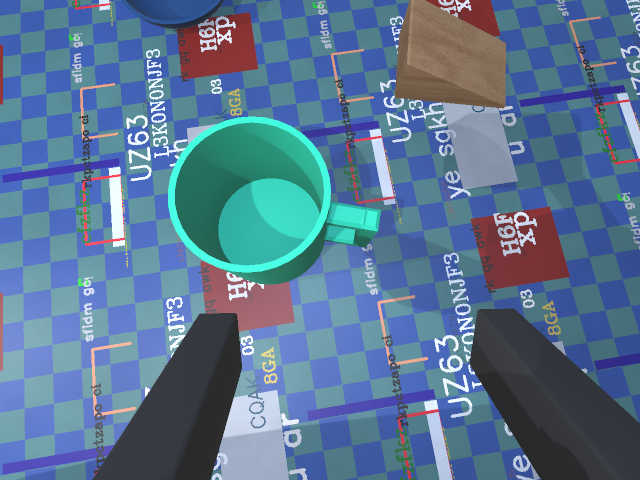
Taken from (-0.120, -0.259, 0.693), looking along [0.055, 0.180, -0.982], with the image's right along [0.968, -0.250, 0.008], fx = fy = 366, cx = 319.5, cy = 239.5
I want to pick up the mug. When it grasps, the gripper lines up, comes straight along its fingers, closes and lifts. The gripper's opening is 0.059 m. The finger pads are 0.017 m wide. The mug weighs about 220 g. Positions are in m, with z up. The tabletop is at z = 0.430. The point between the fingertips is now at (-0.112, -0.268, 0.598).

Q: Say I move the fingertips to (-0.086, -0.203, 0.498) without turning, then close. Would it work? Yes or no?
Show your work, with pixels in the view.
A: Open fingertips: (297, 197) and (403, 195)
Their height above the table: 0.068 m
Way in: clear.
The fingers overlap it by 0.026 m from their tips.
Width at the pads: 0.034 m
Once gripped, the pads press on it about 10° from head-on.
Weight: about 220 g
Center of mass: (272, 217)
The pads can hold that.
Answer: Yes

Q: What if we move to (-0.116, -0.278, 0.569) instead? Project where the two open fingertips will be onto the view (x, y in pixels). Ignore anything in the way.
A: (251, 367) and (434, 364)

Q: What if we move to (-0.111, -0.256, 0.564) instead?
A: (253, 297) and (423, 294)

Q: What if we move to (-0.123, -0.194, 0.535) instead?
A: (210, 172) and (340, 171)

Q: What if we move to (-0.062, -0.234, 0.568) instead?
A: (374, 200) and (539, 198)

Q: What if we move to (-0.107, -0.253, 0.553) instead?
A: (268, 288) and (424, 286)

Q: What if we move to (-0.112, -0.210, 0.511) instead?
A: (250, 213) and (365, 212)

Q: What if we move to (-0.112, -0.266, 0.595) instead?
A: (240, 332) and (465, 328)
